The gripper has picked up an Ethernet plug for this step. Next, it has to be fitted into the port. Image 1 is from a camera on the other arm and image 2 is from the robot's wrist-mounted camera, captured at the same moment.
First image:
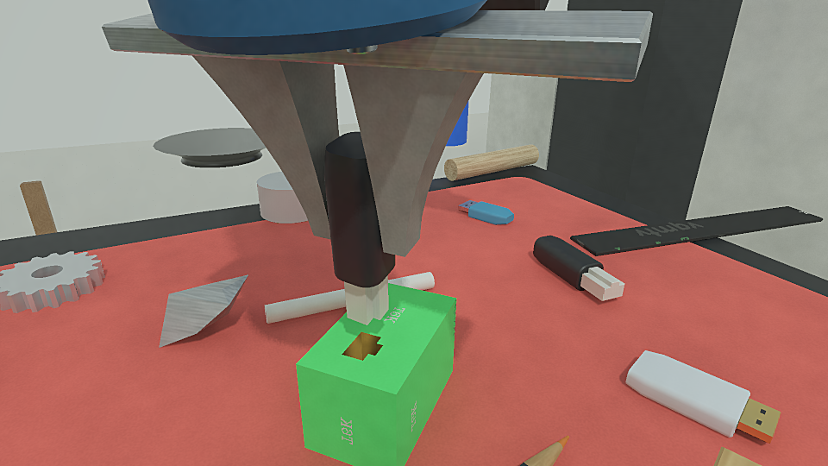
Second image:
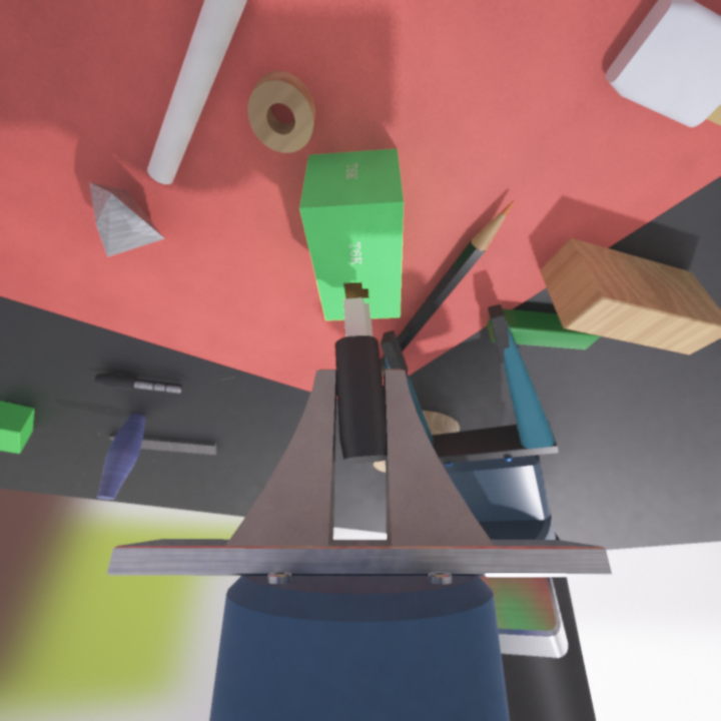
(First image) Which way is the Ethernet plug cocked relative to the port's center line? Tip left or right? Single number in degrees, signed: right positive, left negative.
1
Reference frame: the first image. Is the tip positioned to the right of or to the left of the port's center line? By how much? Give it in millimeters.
2.1 mm right
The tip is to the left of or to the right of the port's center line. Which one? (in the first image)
right
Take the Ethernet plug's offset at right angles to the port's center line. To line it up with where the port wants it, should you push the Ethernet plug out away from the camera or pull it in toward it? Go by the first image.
Pull in
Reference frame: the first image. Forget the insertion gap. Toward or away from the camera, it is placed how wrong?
Too far away from the camera
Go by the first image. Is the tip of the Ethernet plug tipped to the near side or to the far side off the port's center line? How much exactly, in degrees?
11 degrees to the far side
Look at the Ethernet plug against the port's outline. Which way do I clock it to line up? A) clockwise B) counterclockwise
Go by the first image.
B
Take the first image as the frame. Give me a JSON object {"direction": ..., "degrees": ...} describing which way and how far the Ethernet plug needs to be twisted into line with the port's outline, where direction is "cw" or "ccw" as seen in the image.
{"direction": "ccw", "degrees": 4}
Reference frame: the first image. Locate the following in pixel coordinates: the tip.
(367, 309)
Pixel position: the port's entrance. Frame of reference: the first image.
(362, 345)
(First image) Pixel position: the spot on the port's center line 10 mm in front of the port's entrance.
(360, 316)
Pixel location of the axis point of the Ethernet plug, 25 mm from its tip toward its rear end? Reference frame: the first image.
(363, 238)
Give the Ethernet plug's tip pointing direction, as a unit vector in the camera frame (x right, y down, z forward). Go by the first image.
[-0.01, 0.82, 0.57]
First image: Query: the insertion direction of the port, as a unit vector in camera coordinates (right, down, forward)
[-0.01, 0.91, 0.41]
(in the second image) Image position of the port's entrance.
(354, 294)
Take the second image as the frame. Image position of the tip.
(353, 307)
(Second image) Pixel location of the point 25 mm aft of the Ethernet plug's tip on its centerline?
(358, 373)
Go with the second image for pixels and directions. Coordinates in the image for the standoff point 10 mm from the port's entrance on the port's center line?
(353, 314)
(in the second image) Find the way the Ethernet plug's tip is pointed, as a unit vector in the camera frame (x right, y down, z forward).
[-0.08, -0.90, 0.42]
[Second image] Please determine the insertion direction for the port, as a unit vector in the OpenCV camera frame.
[0.00, -0.82, 0.57]
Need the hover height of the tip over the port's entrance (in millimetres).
10.2
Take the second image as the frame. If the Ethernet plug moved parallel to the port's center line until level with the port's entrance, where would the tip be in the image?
(353, 286)
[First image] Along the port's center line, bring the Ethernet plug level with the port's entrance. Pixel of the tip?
(368, 338)
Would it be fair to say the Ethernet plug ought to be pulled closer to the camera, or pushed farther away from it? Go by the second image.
pushed
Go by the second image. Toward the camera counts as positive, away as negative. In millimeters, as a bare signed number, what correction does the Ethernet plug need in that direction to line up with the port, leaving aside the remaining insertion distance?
-3.9
